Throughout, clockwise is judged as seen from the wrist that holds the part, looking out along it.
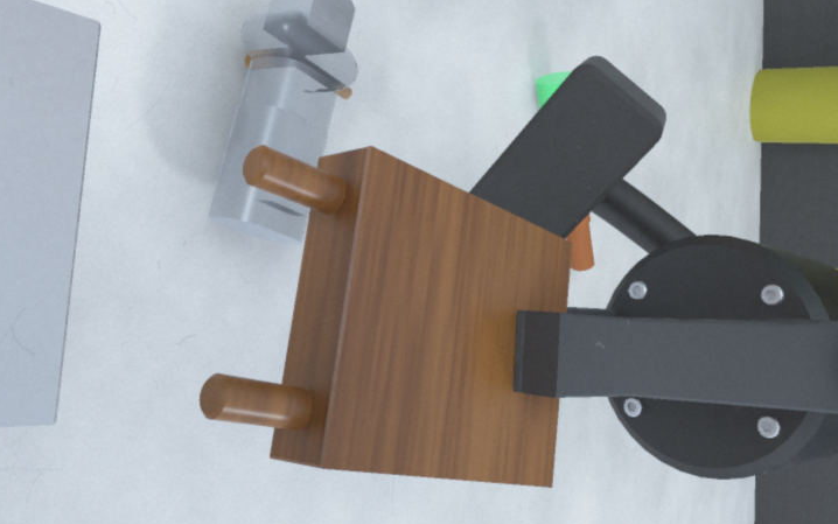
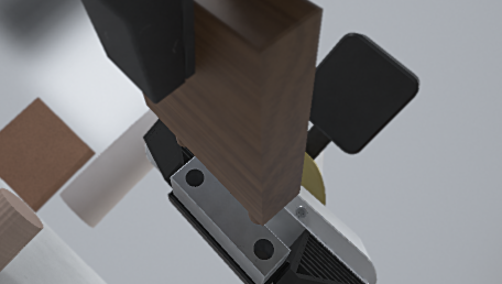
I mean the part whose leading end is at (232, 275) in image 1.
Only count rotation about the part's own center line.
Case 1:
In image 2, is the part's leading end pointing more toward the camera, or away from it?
away
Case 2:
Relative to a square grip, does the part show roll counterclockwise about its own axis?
no
